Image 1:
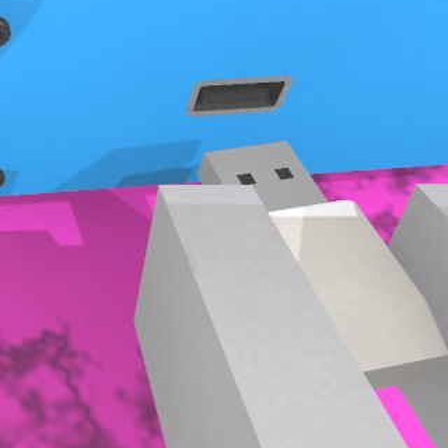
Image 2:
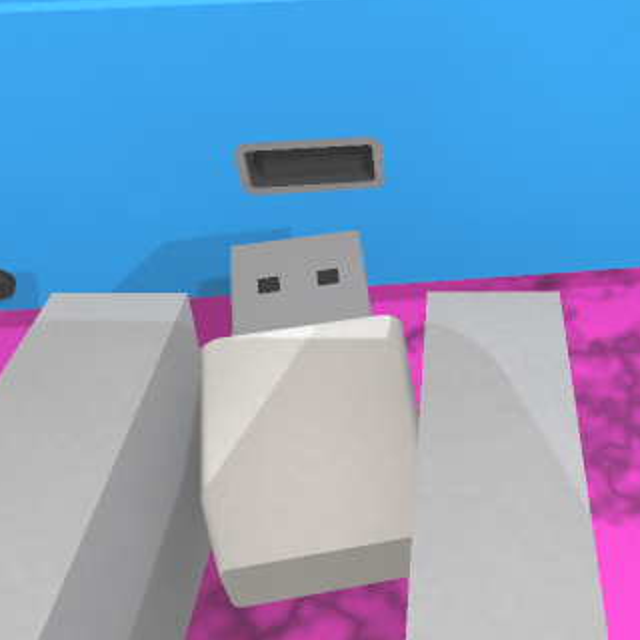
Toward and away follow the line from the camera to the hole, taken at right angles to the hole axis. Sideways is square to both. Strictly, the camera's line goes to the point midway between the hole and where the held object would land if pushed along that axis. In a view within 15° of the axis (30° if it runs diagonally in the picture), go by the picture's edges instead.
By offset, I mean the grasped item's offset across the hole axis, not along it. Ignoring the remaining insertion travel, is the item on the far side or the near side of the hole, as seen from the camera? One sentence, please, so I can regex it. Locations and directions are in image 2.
It is on the far side.
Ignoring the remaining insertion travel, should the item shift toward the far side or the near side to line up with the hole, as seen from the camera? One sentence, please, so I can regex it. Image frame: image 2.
It should shift toward the near side.
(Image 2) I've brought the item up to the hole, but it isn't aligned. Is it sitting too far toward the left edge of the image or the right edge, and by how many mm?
The left edge, 1.0 mm
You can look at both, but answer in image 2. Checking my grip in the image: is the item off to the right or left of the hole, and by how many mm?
Left, 1.0 mm
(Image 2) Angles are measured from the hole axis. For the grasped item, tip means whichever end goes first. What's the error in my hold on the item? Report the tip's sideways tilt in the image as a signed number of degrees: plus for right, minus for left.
-5°
